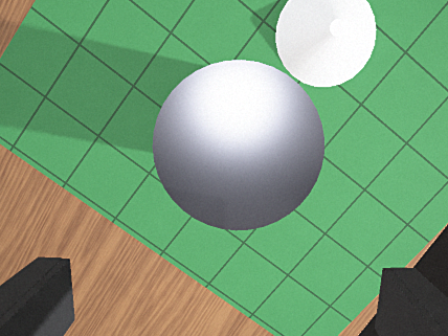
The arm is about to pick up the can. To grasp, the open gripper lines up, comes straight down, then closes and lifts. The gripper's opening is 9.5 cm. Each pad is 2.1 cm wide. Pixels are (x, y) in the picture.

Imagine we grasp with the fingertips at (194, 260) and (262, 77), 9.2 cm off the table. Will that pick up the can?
No.
